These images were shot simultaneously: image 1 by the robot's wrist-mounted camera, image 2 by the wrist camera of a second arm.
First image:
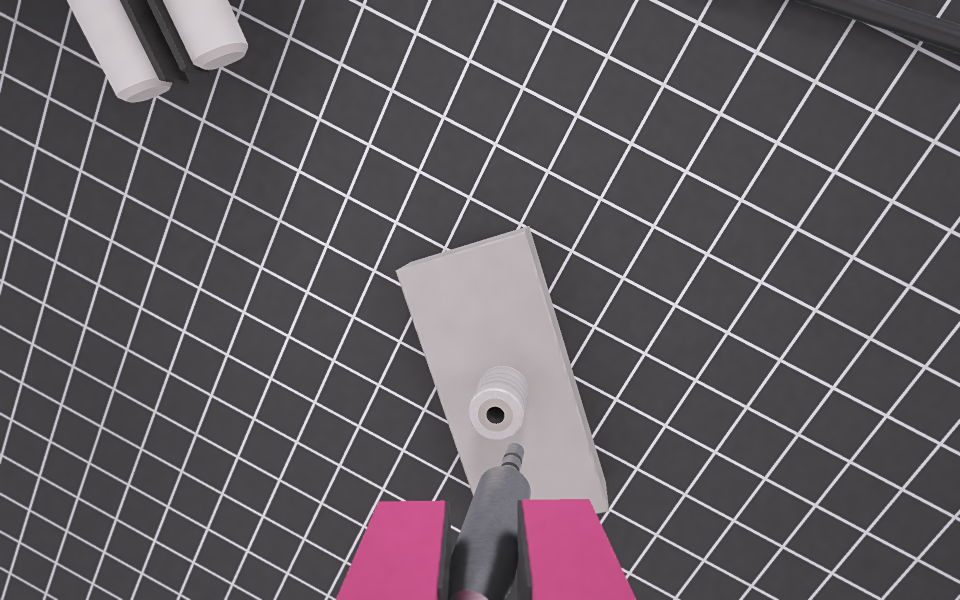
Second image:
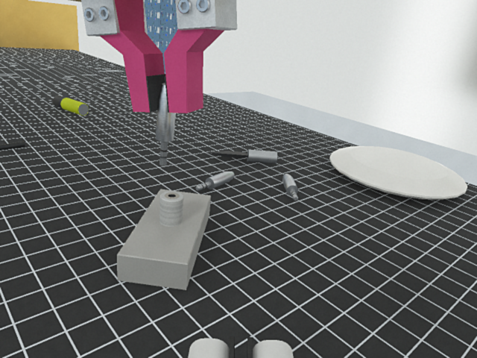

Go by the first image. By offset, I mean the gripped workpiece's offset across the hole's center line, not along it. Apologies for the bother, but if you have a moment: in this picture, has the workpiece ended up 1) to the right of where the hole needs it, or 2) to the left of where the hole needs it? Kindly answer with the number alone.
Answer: 1

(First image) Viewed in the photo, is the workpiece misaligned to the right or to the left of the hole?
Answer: Right

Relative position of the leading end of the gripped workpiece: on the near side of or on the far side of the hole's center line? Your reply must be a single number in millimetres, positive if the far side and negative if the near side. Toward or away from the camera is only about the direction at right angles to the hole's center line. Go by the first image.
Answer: -1.7

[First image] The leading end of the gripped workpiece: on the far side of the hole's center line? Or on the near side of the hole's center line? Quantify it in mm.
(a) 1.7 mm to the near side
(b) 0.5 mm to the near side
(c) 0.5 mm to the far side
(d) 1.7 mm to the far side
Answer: a

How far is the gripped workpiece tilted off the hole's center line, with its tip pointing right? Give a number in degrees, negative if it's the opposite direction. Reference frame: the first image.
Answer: 2
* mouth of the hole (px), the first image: (495,415)
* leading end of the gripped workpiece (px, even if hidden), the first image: (515,450)
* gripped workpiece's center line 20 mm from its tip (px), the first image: (498,511)
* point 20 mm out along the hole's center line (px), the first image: (481,460)
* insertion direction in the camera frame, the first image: [0.15, -0.22, 0.96]
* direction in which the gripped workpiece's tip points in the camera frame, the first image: [0.19, -0.22, 0.96]
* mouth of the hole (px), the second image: (172,195)
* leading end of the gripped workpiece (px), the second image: (162,165)
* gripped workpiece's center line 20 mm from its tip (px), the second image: (165,127)
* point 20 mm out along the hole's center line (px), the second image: (173,159)
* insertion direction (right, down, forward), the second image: [-0.10, 0.92, 0.38]
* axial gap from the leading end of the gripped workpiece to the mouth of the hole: 15.9 mm
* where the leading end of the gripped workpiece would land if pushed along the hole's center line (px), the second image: (161,193)
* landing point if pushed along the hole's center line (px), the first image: (522,415)

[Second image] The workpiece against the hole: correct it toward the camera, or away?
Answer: toward the camera

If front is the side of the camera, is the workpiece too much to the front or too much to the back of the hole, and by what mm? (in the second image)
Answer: Too much to the back, 2.6 mm.
